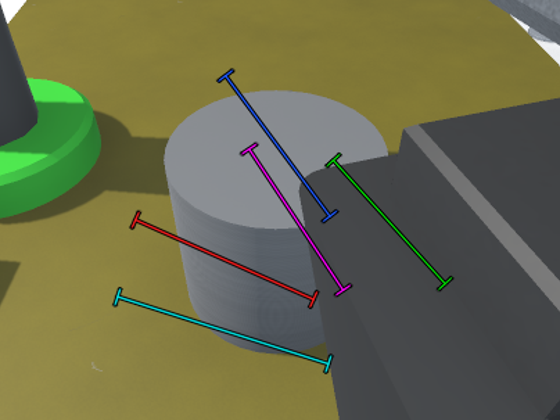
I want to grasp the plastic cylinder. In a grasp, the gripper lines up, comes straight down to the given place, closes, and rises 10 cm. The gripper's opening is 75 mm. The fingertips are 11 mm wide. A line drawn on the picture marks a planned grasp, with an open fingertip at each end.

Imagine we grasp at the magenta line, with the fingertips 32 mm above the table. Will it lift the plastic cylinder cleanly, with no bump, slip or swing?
Yes
